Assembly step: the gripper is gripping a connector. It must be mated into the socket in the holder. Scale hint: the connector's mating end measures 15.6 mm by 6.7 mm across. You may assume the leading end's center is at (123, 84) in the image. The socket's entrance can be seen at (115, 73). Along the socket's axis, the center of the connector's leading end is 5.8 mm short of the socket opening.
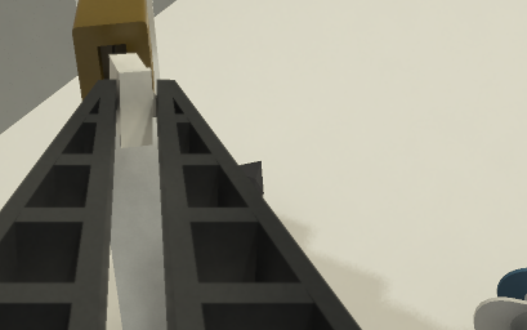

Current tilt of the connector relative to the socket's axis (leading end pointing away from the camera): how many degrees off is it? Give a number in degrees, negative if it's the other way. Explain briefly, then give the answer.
Leading end at (123, 84)
10 mm back along its center line: (130, 97)
If it were straight, that would be at (122, 106)
The difference has a component of 8.1 px closer to the camera
At about 3.76 px/mm, that's 8.1 / 3.76 = 2.2 mm
Its tail end leans asin(2.2 / 10) = 13° that way, so its leading end points farther from the camera
Answer: 13
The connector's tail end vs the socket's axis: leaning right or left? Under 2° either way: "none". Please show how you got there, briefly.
Leading end at (123, 84)
10 mm back along its center line: (130, 97)
If it were straight, that would be at (122, 106)
The difference has a component of 7.3 px right
At about 4.3 px/mm, that's 7.3 / 4.3 = 1.7 mm
Its tail end leans asin(1.7 / 10) = 10° that way, so its leading end points left
Answer: right
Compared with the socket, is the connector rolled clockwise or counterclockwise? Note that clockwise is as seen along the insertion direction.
clockwise
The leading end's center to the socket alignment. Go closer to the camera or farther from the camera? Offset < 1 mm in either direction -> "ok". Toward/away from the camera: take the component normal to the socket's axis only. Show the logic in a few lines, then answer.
Leading end at (123, 84), socket at (115, 73)
Gap along the axis ≈ 5.8 mm
Pushed straight in, it lands at (123, 72)
Its miss has a component of 0.9 px closer to the camera
Scale that way ≈ 3.47 px/mm
Offset = 0.9 / 3.47 = 0.3 mm
Answer: ok
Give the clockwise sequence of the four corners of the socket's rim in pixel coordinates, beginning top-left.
(96, 46), (125, 43), (132, 99), (104, 102)
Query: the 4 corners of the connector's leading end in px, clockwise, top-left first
(108, 54), (135, 52), (137, 113), (110, 116)
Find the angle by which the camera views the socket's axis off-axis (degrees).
29°
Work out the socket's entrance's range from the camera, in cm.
17.0 cm
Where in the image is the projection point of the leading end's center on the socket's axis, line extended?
(114, 85)
